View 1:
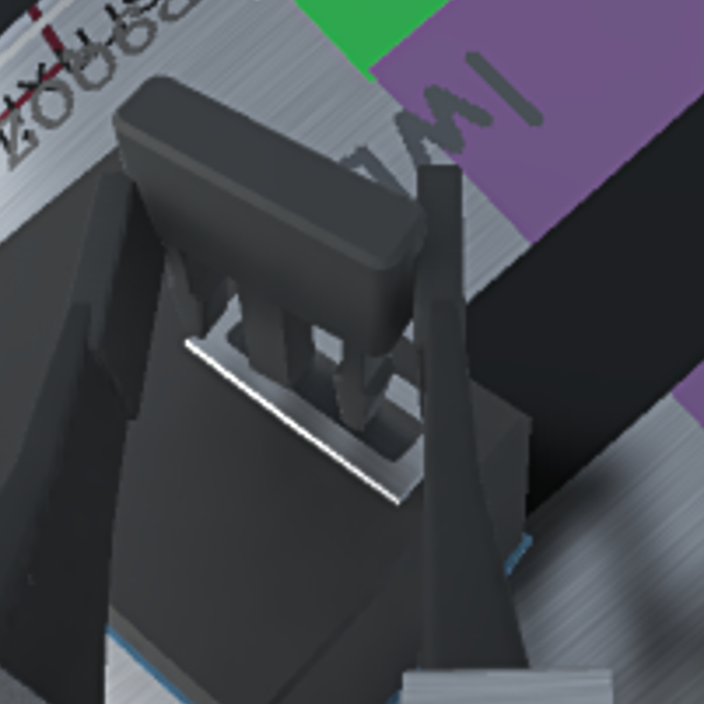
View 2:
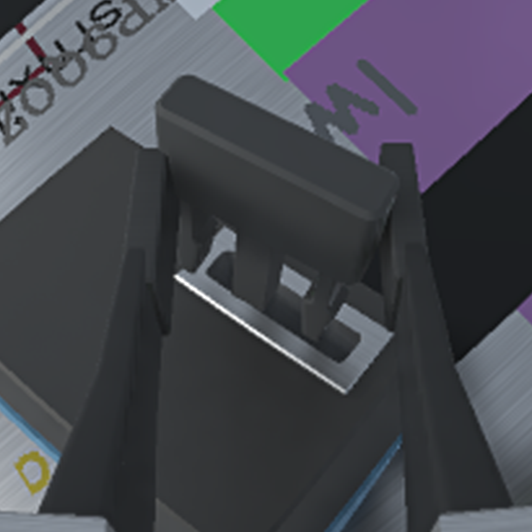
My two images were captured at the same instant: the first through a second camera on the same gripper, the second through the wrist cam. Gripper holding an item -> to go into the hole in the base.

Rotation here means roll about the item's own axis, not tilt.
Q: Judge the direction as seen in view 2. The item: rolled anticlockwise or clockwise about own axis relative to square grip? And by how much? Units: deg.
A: 29° clockwise
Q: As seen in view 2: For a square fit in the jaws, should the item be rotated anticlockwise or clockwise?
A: Anticlockwise
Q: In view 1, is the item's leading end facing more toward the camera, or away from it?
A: Away
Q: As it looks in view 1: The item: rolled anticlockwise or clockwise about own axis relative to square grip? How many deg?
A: 29° clockwise
